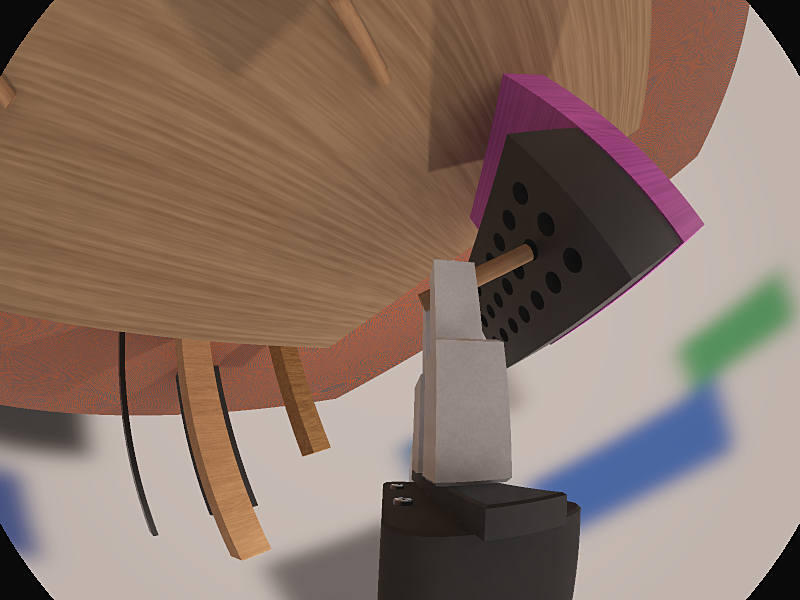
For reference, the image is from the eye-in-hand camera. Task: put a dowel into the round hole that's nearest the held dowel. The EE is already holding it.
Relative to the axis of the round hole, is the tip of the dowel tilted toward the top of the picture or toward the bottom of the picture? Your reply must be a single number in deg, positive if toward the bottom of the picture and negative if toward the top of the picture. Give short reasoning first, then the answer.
Tip at [528, 252]
50 mm back along its center line: [424, 302]
If it were straight, that would be at [423, 294]
The difference has a component of 7.3 px toward the bottom of the picture
At about 2.64 px/mm, that's 7.3 / 2.64 = 2.8 mm
Its rear end leans asin(2.8 / 50) = 3° that way, so its tip points toward the top of the picture
=> -3
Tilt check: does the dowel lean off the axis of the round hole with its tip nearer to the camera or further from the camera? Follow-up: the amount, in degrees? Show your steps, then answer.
If it were straight, the dowel would be seen about 54° from end-on
It's seen about 61° from end-on
Its rear end leans 61 - 54 = 7° further from the camera, so its tip points nearer to the camera
=> Nearer, 7 deg
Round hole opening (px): [530, 249]
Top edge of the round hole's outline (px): [526, 239]
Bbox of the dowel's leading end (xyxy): [522, 244, 533, 260]
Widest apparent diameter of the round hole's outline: 23 px
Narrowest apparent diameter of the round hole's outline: 13 px
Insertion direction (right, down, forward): [0.92, -0.37, 0.14]
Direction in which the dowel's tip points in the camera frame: [0.91, -0.42, 0.03]
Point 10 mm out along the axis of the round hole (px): [513, 256]
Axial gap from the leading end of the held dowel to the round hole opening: 3.1 mm
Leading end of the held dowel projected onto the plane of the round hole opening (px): [533, 250]
